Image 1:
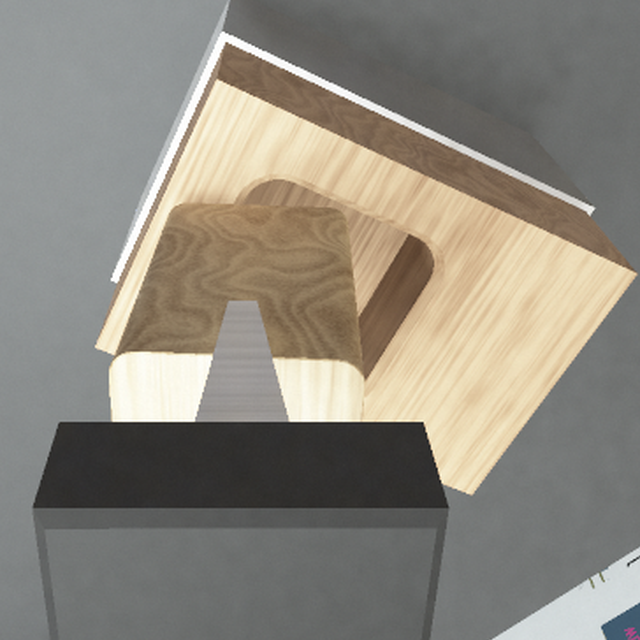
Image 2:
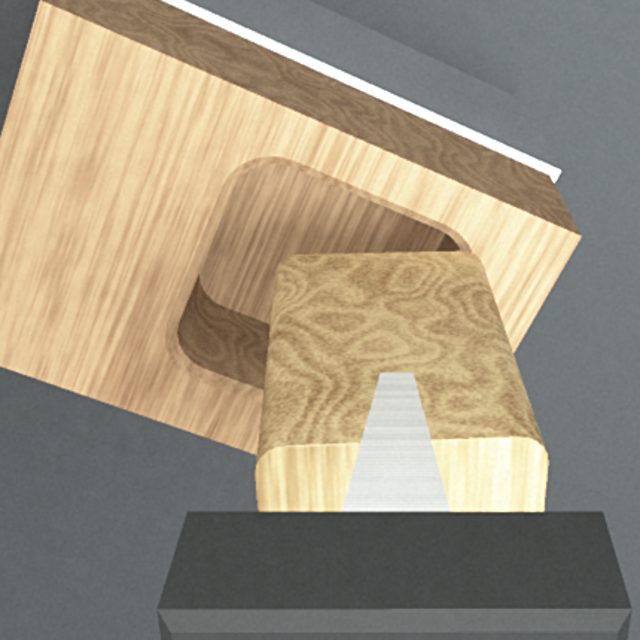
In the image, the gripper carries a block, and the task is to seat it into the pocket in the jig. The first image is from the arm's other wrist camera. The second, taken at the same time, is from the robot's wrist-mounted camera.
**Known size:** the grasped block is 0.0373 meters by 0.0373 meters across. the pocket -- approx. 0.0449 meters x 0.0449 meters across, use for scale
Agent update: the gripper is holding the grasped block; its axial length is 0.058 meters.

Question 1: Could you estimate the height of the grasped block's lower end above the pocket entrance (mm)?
5.0 mm

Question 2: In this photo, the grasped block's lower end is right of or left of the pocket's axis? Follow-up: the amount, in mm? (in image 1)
left, 11.3 mm

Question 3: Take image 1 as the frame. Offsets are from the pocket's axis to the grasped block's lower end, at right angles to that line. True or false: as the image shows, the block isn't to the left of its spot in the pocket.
False

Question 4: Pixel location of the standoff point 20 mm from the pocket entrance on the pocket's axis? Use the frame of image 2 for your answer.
(313, 359)

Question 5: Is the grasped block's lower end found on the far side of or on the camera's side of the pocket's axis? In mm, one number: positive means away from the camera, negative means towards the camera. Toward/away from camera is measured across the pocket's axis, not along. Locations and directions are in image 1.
-6.0

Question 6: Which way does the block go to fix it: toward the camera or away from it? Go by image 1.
Away from the camera, 6.0 mm.

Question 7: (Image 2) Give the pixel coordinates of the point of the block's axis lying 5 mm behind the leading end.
(382, 357)

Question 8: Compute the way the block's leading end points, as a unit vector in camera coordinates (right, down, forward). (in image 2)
[-0.08, -0.47, 0.88]

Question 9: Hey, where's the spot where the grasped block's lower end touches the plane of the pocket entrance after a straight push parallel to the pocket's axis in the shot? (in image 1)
(257, 275)

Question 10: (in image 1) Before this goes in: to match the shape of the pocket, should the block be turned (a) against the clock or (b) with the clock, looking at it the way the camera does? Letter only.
b

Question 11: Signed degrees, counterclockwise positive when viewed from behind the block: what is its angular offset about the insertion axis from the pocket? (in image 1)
+24

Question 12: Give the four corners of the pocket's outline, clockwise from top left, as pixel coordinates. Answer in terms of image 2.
(248, 153), (479, 250), (379, 437), (164, 359)

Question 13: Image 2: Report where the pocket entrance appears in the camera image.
(318, 306)

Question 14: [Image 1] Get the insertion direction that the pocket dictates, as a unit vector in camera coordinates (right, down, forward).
[0.01, -0.43, 0.90]

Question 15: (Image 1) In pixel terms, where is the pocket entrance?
(309, 298)

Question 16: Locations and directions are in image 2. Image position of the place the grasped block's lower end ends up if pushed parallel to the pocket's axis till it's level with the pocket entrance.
(380, 331)

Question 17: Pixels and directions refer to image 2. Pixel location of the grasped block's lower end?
(380, 344)

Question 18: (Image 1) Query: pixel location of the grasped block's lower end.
(256, 286)

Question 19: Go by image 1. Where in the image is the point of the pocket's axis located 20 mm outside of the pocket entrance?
(312, 346)
